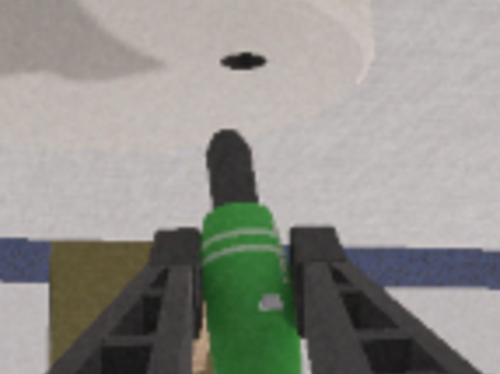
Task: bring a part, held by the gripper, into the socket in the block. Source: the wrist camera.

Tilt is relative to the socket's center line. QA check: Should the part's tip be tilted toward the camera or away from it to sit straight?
The tip should be tilted 10.5° toward the camera.
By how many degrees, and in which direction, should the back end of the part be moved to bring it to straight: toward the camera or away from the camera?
10.5°, away from the camera
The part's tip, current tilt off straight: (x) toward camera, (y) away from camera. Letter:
y
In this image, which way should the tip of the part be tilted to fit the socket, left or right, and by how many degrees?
Right, 6.2 degrees
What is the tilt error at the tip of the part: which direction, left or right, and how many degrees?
Left, 6.2°
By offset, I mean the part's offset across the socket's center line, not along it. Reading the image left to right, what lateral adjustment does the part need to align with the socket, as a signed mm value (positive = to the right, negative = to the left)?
+3 mm
